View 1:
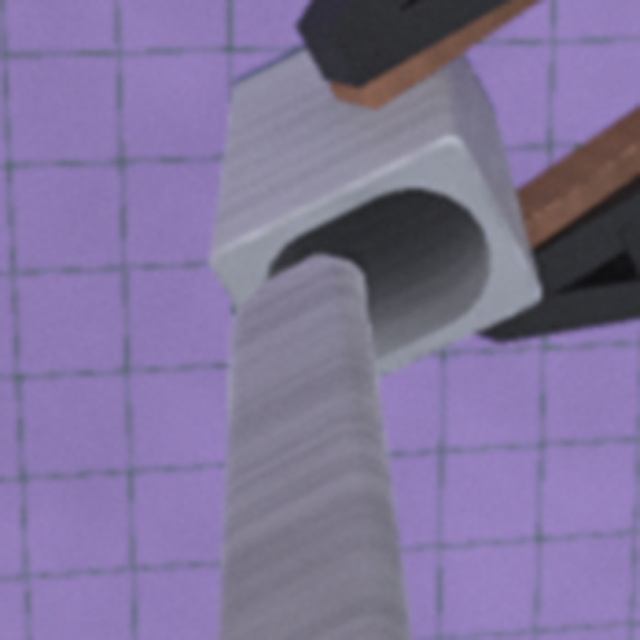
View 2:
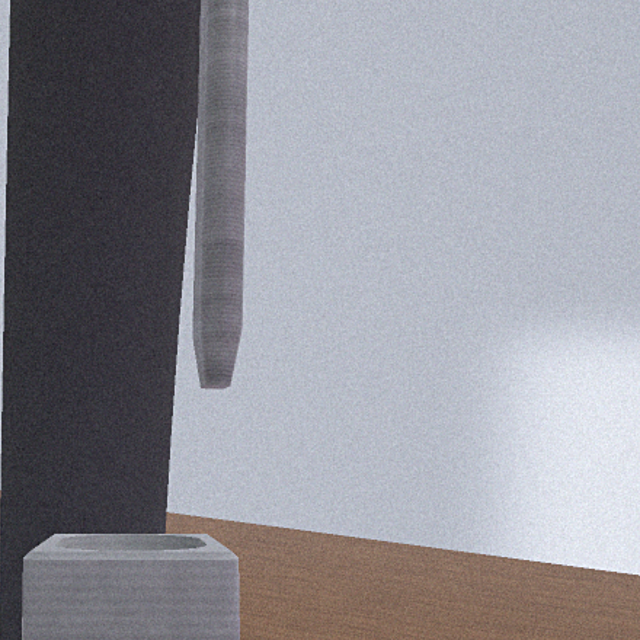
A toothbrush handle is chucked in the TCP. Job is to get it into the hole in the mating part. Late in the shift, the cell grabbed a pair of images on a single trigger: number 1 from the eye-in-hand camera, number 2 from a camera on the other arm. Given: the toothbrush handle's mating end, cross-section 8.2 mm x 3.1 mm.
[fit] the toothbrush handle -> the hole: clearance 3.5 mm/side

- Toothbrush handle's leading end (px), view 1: (296, 282)
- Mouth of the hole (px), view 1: (376, 279)
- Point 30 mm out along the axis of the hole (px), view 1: (391, 508)
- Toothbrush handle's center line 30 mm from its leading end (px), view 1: (307, 513)
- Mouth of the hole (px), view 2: (130, 541)
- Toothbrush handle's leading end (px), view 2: (215, 386)
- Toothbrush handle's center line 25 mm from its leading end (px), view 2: (222, 62)
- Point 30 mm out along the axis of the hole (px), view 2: (130, 131)
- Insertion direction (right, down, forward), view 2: [0.00, 0.99, -0.13]
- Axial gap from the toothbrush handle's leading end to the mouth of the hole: 11.1 mm
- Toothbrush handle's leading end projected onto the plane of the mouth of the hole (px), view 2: (217, 539)
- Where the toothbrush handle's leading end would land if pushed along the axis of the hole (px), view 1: (298, 214)
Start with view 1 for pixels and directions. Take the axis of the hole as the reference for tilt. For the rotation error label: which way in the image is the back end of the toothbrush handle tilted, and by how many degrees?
Right, 2°
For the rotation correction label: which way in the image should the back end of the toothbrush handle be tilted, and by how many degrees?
Left, 2°
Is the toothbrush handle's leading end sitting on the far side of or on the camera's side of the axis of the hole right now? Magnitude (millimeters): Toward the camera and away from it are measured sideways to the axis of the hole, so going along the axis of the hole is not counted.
Camera's side, 4.6 mm
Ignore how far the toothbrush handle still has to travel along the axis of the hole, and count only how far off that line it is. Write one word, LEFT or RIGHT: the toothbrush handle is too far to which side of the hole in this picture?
LEFT
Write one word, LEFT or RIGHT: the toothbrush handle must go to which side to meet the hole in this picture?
RIGHT
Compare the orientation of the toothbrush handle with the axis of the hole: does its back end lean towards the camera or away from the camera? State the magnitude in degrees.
Towards, 3 degrees
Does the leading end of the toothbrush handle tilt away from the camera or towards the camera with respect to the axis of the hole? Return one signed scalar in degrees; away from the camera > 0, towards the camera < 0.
3
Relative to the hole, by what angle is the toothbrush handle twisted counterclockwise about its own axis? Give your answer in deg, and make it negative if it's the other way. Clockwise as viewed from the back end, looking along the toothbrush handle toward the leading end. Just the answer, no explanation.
1
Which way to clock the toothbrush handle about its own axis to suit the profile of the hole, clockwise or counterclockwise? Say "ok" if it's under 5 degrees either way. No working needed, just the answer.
ok
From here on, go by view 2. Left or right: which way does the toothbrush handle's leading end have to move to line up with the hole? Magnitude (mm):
Left, 6.1 mm
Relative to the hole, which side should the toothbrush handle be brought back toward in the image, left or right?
Left
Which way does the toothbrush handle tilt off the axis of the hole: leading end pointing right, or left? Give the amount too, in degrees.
Left, 2 degrees
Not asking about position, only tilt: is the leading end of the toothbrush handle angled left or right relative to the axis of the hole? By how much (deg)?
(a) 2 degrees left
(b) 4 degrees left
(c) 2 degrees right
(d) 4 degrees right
a
